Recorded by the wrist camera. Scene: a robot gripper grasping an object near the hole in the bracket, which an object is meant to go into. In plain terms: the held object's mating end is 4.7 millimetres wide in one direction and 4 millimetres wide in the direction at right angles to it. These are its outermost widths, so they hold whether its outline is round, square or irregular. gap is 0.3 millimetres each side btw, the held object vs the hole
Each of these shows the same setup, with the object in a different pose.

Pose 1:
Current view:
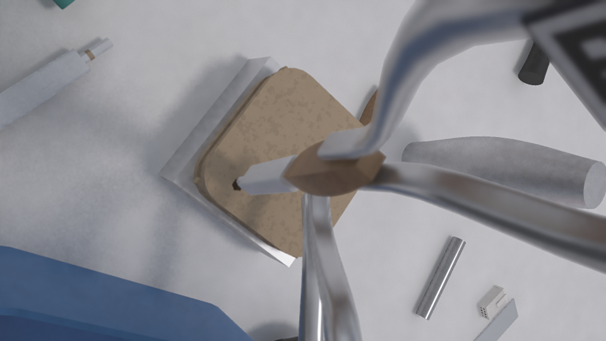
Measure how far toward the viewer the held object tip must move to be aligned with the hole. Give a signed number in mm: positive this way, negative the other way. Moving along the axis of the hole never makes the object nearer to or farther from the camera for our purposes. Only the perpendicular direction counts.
1

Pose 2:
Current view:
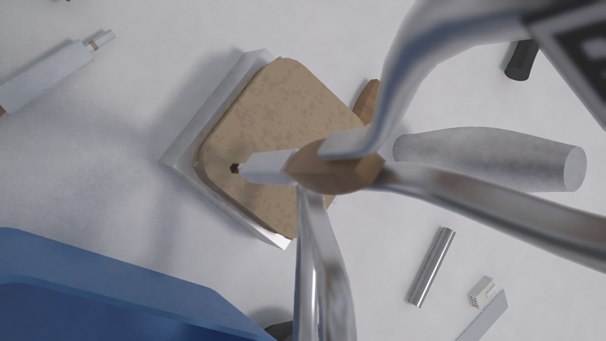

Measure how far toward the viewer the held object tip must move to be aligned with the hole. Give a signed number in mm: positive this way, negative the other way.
0

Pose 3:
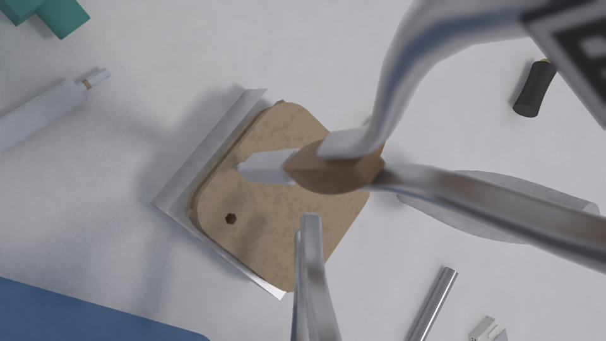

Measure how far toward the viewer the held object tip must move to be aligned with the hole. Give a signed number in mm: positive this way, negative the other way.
1

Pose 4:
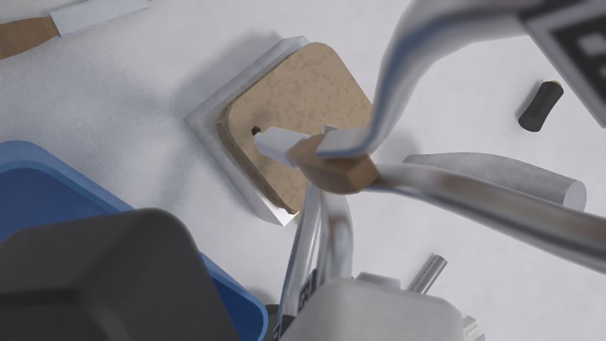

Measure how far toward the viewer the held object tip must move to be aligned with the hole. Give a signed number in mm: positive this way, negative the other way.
-6

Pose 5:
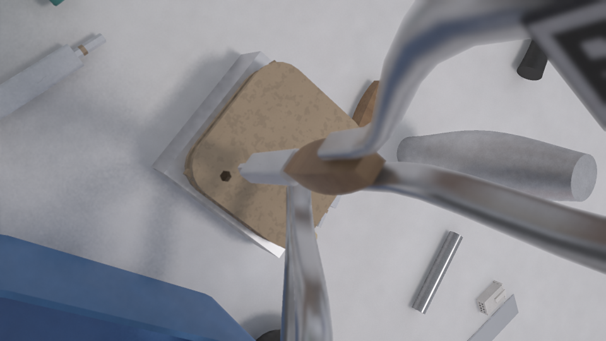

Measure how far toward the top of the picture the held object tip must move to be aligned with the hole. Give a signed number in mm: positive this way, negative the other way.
-4
